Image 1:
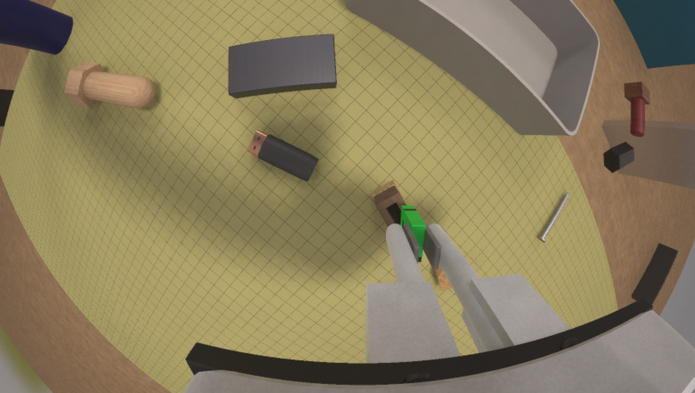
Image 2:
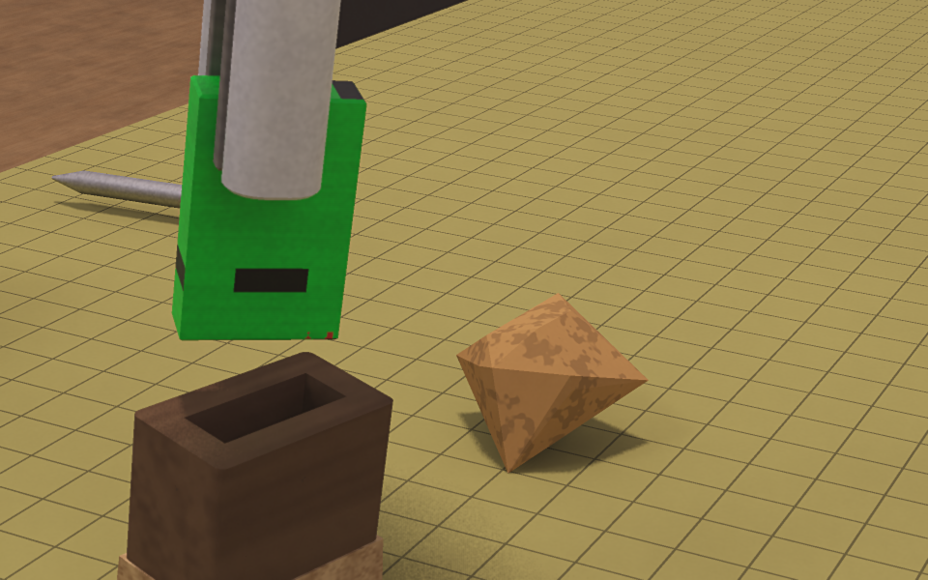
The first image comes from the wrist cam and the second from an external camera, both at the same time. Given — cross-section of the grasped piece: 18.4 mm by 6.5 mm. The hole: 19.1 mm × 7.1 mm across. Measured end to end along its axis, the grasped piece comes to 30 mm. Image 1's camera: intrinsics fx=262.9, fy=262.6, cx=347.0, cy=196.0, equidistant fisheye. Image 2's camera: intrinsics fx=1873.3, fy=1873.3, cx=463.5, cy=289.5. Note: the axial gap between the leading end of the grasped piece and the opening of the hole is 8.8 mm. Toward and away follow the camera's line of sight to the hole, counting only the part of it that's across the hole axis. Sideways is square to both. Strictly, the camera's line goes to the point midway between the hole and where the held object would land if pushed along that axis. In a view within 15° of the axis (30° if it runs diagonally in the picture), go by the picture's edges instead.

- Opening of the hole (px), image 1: [398, 218]
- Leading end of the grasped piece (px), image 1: [406, 221]
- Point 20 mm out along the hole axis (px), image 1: [404, 231]
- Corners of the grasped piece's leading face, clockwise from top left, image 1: [401, 205], [413, 205], [410, 236], [399, 236]
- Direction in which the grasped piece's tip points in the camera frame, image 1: [0.05, -0.27, 0.96]
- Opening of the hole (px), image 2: [267, 406]
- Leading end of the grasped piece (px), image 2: [254, 328]
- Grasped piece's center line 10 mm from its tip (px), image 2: [262, 250]
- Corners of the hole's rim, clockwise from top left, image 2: [183, 417], [305, 372], [346, 396], [224, 443]
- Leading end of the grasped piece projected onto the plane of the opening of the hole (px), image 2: [248, 394]
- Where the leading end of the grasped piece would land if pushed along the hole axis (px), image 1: [403, 216]
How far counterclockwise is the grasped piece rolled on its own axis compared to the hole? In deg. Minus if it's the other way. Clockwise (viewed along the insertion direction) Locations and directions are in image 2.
-32
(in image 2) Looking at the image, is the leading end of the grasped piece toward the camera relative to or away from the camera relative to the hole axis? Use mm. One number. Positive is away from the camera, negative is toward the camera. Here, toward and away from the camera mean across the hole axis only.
+2.5
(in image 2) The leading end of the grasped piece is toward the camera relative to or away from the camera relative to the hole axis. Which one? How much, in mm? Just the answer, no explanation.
2.5 mm away
